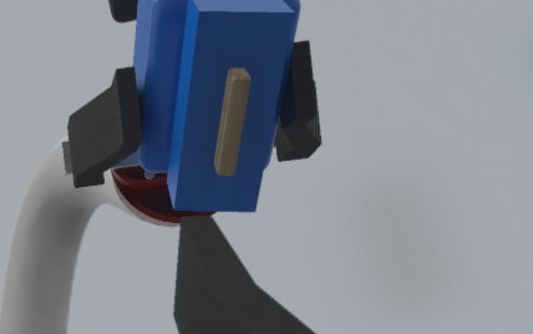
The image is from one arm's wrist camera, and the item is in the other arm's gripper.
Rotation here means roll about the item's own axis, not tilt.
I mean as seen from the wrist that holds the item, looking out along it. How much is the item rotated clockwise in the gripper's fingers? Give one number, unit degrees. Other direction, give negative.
-10

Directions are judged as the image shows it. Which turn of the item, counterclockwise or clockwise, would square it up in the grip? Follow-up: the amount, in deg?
counterclockwise, 10°
